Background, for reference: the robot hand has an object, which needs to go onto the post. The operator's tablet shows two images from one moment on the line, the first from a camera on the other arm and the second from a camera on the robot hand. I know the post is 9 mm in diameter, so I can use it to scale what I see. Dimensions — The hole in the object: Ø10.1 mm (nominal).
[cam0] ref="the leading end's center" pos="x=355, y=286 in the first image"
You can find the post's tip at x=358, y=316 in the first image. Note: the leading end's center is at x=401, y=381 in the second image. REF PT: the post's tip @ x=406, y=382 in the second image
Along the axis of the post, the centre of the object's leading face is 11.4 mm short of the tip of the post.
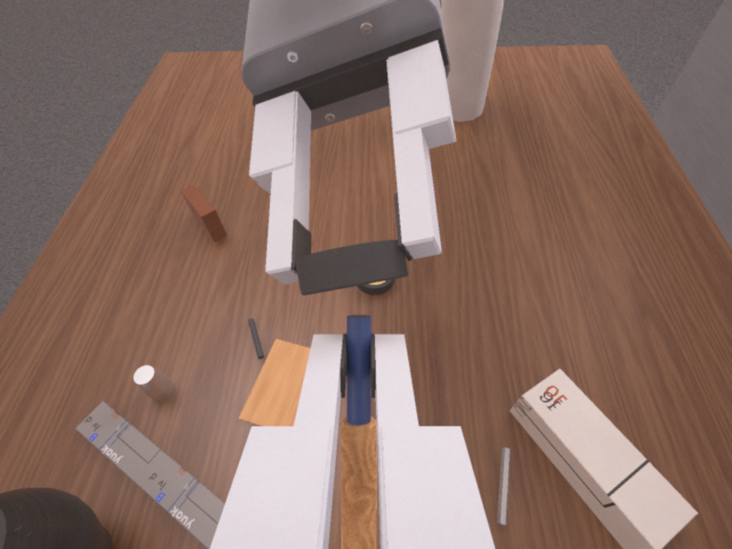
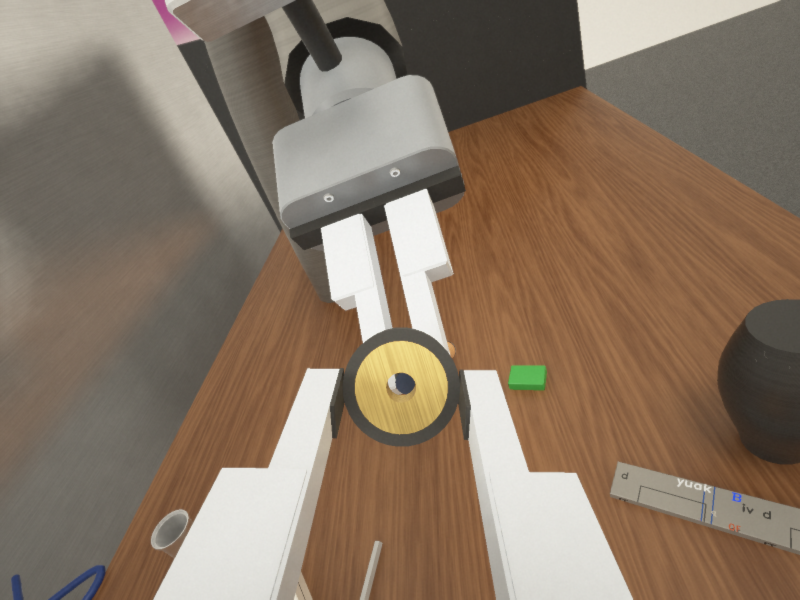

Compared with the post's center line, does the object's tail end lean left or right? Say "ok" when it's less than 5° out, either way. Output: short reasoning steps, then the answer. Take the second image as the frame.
Leading end at x=401, y=381
10 mm back along its center line: x=401, y=386
If it were straight, that would be at x=395, y=385
The difference has a component of 5.4 px right
At about 2.84 px/mm, that's 5.4 / 2.84 = 1.9 mm
Its tail end leans asin(1.9 / 10) = 11° that way, so its leading end points left
Answer: right
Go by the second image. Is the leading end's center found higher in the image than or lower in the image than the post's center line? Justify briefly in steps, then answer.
Leading end at x=401, y=381, post at x=406, y=382
Gap along the axis ≈ 11.4 mm
Pushed straight on, it lands at x=407, y=376
Its miss has a component of 6.0 px up in the image
Scale that way ≈ 2.57 px/mm
Offset = 6.0 / 2.57 = 2.3 mm
Answer: higher
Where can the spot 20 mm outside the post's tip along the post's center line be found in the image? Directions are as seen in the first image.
x=358, y=262
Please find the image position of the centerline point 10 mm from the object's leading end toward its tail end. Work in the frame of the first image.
x=350, y=259
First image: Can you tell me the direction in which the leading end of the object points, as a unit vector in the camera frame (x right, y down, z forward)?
[0.18, 0.98, -0.02]
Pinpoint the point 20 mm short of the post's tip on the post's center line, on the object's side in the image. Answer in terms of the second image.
x=395, y=391
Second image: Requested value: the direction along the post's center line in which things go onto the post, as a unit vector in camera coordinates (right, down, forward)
[0.21, 0.02, 0.98]
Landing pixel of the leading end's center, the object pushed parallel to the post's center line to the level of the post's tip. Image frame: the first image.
x=355, y=317
